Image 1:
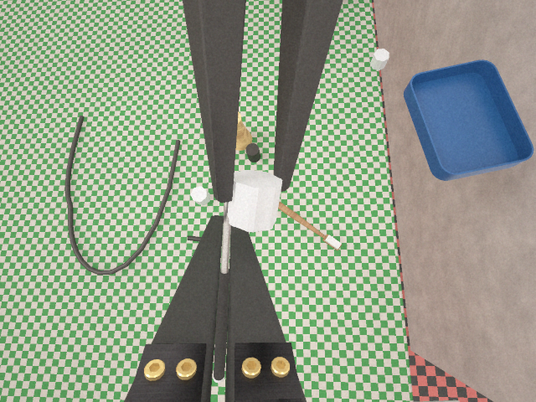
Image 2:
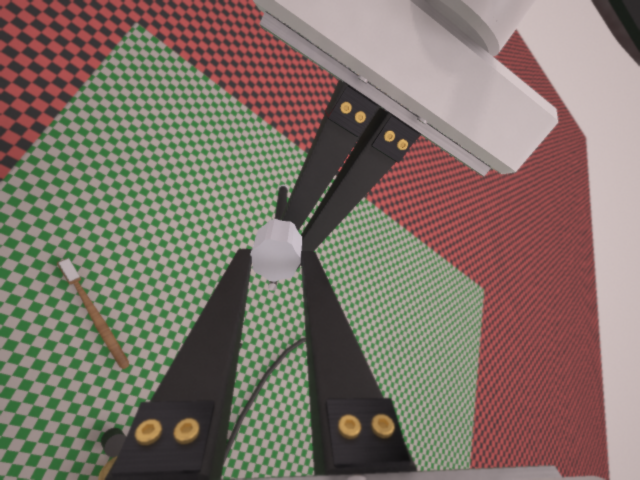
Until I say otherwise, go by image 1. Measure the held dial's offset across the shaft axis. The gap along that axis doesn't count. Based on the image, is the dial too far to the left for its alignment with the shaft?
No
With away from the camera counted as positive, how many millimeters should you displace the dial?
30.1 mm
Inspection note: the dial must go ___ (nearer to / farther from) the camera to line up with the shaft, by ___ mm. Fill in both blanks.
Farther from, 30.1 mm
